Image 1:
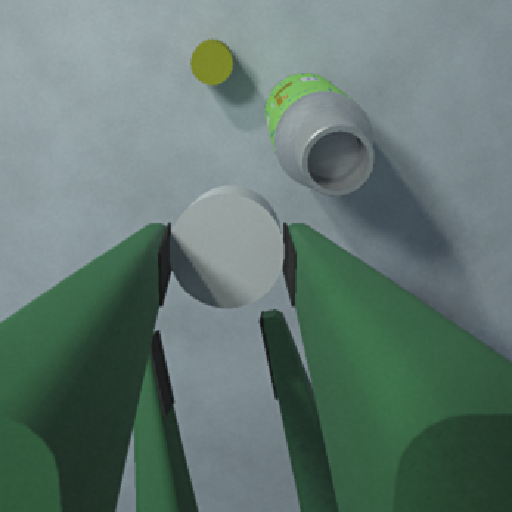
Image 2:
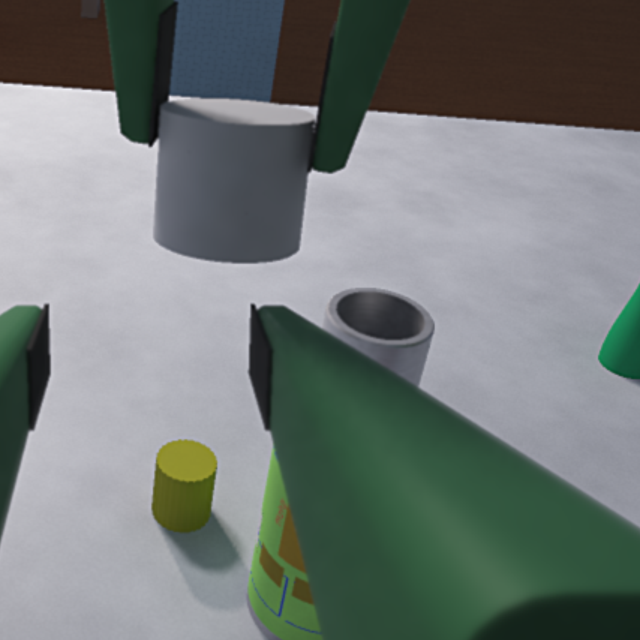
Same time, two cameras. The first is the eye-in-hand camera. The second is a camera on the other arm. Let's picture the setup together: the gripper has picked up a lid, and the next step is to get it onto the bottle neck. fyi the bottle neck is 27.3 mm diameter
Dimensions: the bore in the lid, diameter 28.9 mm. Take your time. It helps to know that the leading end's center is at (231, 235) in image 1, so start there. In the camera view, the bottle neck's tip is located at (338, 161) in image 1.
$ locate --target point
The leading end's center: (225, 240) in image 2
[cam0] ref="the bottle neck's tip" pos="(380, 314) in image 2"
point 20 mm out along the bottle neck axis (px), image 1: (348, 176)
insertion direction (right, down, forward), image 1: [0.00, -0.32, 0.95]
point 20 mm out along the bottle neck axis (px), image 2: (396, 246)
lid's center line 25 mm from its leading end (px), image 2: (235, 132)
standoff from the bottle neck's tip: 24.1 mm
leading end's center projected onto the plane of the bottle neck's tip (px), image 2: (215, 327)
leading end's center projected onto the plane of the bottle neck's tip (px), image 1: (230, 212)
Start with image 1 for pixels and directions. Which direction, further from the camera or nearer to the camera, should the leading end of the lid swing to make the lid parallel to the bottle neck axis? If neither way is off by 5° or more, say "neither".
nearer
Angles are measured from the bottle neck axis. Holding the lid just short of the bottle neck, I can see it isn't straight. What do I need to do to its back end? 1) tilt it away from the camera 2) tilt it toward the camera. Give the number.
1
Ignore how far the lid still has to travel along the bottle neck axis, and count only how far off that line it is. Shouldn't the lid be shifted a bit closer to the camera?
Yes
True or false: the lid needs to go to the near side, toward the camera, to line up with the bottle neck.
True
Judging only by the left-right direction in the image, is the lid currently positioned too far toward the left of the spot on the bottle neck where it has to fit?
Yes
